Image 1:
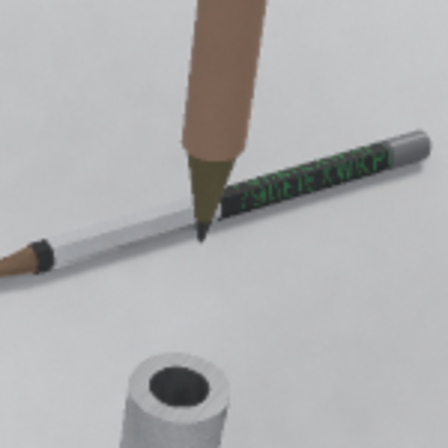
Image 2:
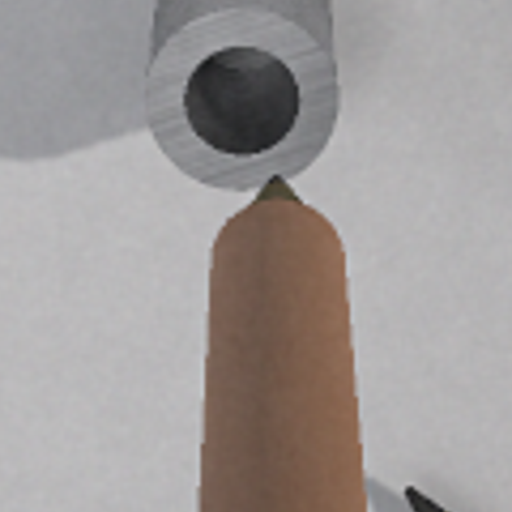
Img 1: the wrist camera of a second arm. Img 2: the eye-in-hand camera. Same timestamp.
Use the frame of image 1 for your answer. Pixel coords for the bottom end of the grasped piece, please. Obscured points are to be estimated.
[201, 241]
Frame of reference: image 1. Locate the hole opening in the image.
[179, 387]
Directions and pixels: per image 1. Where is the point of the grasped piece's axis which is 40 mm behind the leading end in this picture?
[228, 29]
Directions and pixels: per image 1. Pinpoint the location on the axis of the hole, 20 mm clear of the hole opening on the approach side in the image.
[193, 303]
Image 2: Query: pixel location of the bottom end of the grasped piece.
[276, 180]
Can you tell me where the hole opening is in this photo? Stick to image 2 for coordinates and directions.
[242, 101]
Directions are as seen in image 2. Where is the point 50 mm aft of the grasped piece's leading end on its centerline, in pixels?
[281, 422]
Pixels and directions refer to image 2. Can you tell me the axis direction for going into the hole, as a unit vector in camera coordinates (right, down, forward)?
[0.00, -0.37, 0.93]
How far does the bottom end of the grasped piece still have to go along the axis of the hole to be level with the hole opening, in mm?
30.0 mm
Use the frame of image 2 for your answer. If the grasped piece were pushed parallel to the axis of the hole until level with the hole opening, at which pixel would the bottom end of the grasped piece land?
[273, 66]
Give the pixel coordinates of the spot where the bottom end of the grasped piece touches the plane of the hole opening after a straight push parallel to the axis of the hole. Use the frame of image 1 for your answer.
[179, 369]
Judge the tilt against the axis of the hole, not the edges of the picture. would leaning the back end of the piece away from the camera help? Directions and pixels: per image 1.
no
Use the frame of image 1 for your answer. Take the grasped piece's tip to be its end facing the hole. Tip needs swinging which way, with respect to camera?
Away from the camera.
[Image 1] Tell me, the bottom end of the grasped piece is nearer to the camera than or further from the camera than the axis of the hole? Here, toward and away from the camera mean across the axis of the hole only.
further
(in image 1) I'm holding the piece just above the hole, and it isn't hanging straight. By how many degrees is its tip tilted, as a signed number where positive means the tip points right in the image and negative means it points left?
2°
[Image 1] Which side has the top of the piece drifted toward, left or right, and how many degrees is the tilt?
Left, 2°
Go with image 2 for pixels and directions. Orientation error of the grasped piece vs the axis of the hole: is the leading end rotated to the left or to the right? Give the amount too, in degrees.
0°
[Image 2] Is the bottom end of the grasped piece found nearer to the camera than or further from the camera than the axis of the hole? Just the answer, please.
nearer
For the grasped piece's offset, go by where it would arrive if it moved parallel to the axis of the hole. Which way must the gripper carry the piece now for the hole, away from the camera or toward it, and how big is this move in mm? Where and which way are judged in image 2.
Away from the camera, 3.6 mm.
